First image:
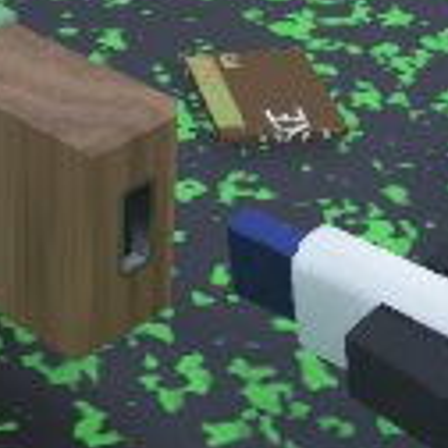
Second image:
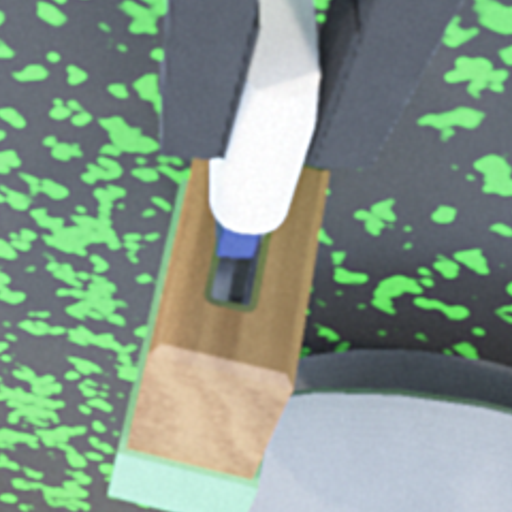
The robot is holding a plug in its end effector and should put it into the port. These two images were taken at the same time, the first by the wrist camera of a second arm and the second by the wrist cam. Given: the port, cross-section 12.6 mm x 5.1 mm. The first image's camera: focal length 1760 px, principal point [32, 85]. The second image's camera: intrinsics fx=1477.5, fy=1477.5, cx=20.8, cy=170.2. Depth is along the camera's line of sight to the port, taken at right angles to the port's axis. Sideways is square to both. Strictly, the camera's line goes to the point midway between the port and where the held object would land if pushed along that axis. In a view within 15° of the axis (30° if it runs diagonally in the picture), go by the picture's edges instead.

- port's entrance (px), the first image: [137, 227]
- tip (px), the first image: [239, 249]
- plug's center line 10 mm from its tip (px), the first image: [301, 279]
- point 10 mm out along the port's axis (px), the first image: [192, 257]
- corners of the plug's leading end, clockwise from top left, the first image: [224, 224], [246, 205], [254, 274], [233, 293]
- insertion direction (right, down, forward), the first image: [-0.69, -0.34, 0.64]
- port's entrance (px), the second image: [238, 261]
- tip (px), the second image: [233, 214]
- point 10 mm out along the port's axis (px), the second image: [250, 224]
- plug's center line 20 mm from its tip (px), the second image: [256, 127]
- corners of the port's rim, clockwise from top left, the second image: [227, 217], [265, 226], [249, 306], [211, 297]
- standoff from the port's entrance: 16 mm
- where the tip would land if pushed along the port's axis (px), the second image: [215, 274]
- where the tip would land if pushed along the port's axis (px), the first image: [150, 202]

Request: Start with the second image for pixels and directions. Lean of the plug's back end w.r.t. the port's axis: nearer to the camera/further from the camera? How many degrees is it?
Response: 1° nearer

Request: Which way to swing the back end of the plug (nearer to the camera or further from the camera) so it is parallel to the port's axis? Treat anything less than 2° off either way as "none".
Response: none

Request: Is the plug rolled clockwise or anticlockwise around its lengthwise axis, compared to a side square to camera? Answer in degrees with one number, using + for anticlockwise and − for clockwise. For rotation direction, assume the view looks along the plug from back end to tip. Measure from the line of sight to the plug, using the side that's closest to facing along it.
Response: 14

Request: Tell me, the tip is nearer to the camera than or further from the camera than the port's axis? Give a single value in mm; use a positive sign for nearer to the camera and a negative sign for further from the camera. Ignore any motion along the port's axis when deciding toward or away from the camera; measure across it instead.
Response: 3

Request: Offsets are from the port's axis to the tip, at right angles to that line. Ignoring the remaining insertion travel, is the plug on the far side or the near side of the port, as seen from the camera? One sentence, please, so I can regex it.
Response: It is on the near side.

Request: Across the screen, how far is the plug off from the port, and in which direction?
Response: 2 mm to the left

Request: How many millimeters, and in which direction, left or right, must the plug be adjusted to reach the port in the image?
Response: 2 mm, right

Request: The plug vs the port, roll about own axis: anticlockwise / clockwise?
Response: anticlockwise

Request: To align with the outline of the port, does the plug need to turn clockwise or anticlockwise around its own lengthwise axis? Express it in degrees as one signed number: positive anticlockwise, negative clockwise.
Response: -11

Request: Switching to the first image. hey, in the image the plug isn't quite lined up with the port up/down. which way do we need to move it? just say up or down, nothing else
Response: down
